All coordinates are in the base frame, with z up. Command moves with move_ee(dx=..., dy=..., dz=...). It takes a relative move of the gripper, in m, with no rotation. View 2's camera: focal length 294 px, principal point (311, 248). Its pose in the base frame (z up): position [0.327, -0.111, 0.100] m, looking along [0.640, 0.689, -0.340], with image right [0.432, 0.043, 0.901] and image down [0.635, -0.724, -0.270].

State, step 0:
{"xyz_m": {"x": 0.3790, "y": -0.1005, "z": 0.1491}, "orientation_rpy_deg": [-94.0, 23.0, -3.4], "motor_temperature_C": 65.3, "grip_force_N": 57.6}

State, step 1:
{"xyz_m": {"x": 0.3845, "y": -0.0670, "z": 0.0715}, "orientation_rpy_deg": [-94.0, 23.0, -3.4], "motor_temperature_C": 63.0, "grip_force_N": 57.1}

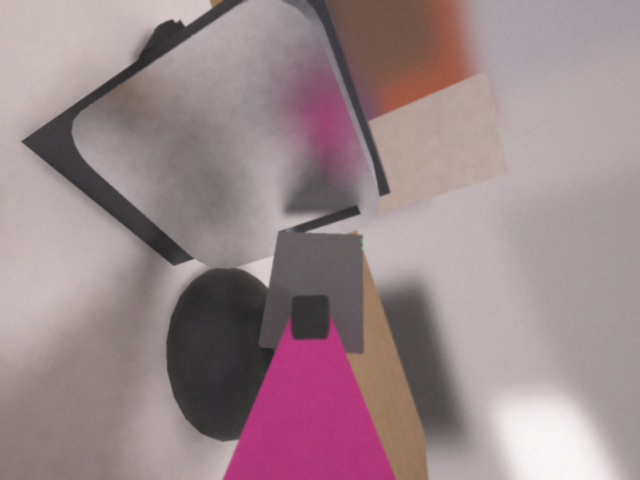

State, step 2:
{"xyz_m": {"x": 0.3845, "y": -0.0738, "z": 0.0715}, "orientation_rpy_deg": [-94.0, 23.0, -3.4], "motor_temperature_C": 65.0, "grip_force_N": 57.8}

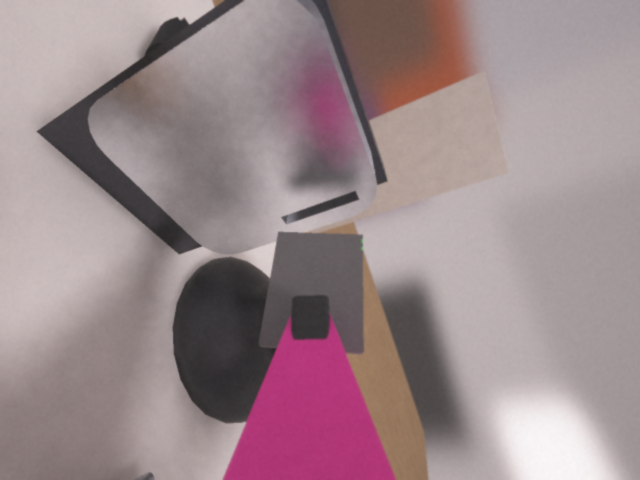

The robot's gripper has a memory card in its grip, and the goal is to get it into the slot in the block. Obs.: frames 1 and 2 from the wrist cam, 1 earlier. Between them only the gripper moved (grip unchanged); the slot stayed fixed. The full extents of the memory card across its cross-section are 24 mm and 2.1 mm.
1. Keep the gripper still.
move_ee(dx=0.0000, dy=0.0000, dz=0.0000)
